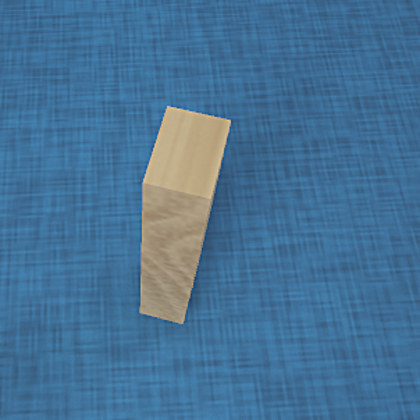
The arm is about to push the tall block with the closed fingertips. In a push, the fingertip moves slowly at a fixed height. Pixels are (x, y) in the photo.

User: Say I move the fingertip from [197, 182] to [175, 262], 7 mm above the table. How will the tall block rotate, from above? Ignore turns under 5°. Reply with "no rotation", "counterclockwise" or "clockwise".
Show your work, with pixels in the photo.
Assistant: In the photo, it goes mostly down.
The center of mass is at [176, 235]. Projected to the push's height, it's at [170, 282].
The push's line passes through the center of mass.
Pushing down, through the center of mass, slides it with almost no turn.
Answer: no rotation
